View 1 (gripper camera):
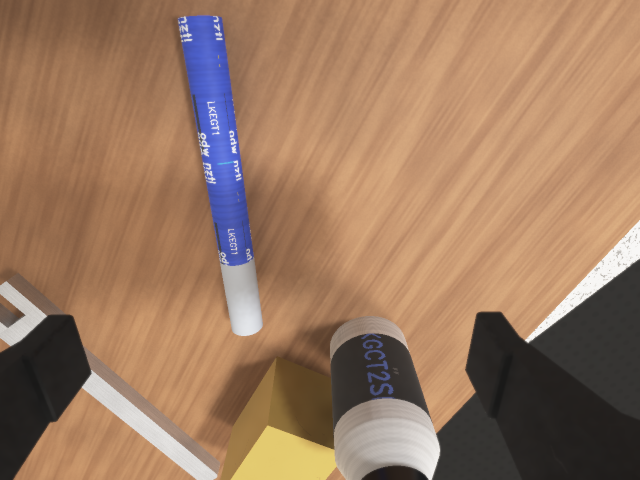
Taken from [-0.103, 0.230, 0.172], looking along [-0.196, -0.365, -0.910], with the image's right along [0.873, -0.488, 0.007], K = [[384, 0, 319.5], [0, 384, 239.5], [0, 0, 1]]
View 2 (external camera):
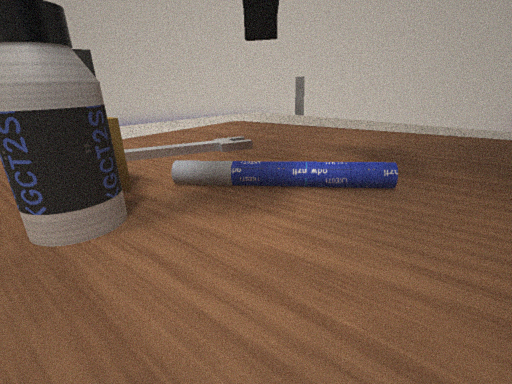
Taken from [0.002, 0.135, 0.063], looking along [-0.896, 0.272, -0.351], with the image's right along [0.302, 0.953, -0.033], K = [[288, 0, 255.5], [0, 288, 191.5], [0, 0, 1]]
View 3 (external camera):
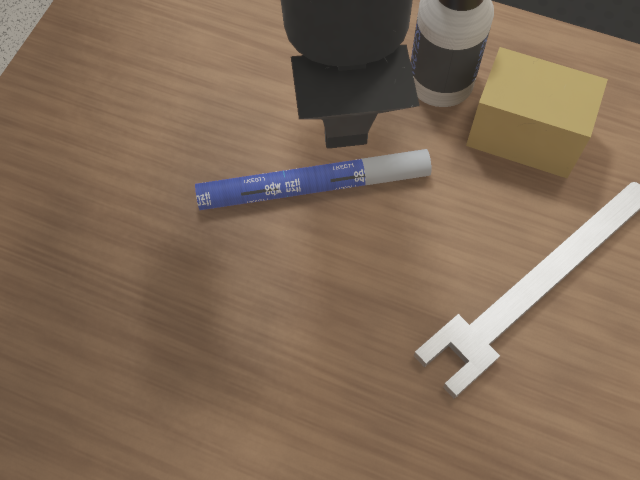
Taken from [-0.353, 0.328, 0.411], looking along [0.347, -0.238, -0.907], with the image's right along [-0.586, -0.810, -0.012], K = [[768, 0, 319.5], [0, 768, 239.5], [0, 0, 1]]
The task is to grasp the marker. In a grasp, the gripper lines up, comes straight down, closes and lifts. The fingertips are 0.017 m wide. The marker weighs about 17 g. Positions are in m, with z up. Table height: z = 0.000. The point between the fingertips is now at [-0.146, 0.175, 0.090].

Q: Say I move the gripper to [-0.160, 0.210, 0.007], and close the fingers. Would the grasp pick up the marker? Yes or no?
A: Yes

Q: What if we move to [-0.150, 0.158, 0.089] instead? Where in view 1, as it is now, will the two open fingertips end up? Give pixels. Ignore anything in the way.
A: [119, 389] and [477, 386]

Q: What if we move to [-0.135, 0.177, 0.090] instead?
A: [111, 322] and [508, 320]

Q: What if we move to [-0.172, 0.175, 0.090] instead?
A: [15, 380] and [383, 377]

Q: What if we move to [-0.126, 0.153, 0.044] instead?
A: [229, 285] and [496, 283]

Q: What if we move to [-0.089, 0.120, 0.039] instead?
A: [351, 302] and [603, 300]

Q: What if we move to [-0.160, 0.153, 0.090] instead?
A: [104, 415] and [452, 412]

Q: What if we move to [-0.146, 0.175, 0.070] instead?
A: [118, 303] and [447, 301]
